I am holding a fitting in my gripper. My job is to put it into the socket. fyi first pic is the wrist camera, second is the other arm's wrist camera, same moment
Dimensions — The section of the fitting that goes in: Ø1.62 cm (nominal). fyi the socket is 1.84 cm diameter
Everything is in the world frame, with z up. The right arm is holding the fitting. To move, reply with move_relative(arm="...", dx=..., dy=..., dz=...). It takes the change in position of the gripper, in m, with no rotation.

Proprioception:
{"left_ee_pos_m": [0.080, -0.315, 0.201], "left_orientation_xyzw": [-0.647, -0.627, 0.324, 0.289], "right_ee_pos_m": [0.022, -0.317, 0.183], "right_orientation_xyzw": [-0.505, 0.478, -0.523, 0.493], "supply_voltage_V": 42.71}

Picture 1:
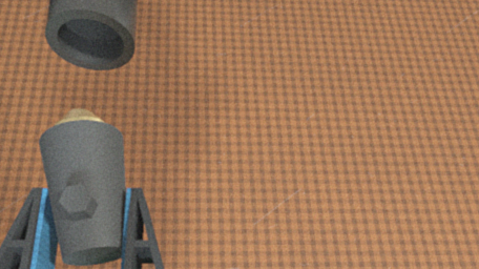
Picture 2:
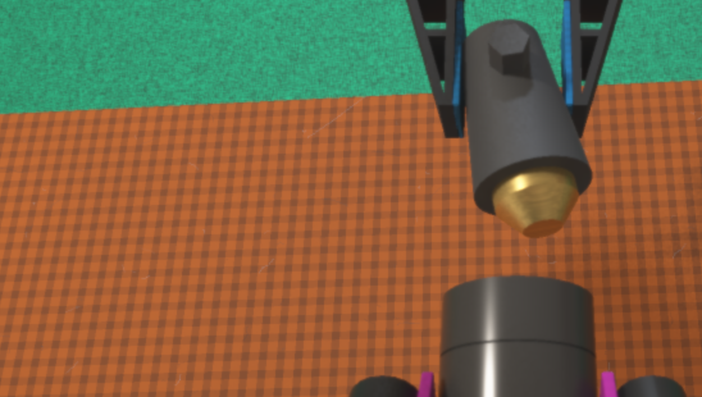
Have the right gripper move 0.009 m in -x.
move_relative(arm="right", dx=-0.009, dy=0.000, dz=0.000)
